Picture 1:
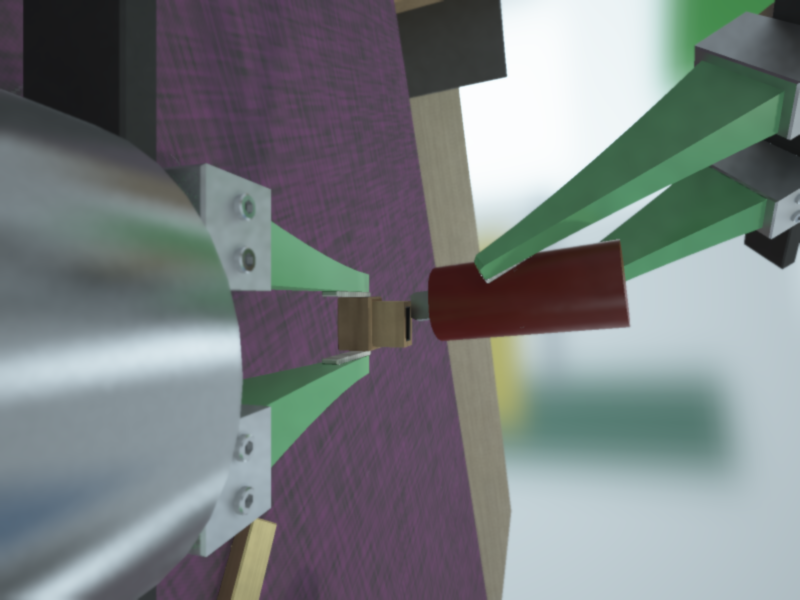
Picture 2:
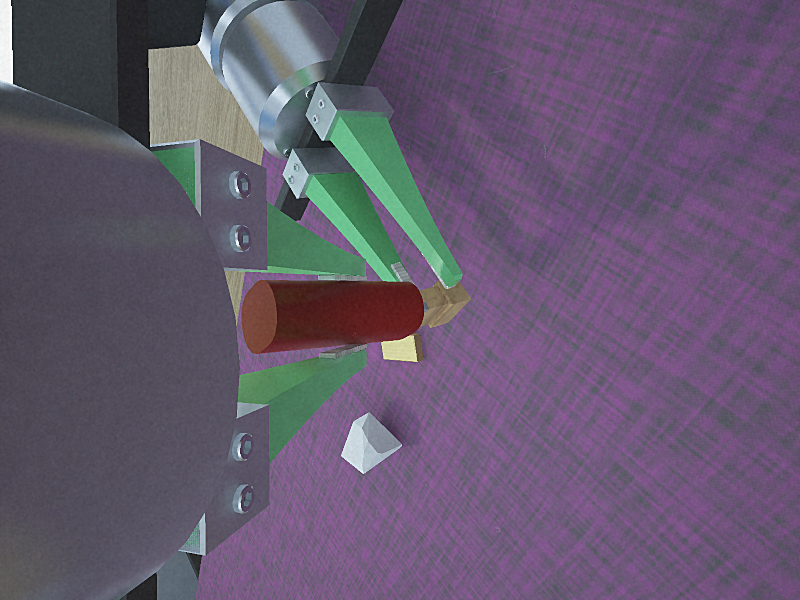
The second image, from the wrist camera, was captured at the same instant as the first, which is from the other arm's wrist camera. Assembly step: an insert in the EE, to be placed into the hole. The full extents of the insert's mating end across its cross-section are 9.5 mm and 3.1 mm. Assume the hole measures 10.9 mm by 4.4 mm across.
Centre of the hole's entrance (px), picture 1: (408, 323)
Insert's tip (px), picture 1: (412, 307)
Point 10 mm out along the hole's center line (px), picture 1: (436, 324)
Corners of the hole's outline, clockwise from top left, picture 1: (405, 308), (409, 307), (410, 338), (406, 340)
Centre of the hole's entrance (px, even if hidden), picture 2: (412, 311)
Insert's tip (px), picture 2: (421, 310)
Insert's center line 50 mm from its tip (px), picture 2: (307, 315)
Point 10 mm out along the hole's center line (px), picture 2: (393, 316)
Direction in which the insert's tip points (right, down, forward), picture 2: [0.76, -0.02, 0.65]
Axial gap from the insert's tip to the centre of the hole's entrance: 0.7 mm
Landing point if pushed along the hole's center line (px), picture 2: (422, 309)
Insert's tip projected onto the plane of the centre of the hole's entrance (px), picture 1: (410, 307)

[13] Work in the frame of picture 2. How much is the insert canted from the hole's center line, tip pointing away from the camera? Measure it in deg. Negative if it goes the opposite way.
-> +3

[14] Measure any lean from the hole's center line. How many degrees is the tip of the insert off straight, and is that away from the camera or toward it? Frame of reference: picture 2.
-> 3°, away from the camera

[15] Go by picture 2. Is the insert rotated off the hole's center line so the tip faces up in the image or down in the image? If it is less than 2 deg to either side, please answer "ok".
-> Down

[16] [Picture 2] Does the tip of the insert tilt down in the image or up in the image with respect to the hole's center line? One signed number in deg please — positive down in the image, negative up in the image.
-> +10

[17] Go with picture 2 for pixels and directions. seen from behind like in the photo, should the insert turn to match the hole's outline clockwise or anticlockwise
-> anticlockwise

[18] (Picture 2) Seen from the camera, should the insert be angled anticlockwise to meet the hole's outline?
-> Yes

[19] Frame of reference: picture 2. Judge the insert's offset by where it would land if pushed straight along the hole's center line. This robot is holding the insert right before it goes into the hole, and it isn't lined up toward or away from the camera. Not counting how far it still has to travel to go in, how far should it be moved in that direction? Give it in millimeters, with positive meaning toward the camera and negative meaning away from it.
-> -6.2 mm

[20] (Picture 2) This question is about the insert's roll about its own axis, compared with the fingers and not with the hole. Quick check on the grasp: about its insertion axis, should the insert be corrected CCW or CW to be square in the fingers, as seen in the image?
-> CW

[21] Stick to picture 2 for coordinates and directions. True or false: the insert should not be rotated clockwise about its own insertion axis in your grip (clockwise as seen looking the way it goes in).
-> False

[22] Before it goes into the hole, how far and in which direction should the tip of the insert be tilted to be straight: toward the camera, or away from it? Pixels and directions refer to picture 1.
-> 8° toward the camera

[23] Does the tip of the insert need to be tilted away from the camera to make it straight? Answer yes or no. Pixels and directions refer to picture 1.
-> no
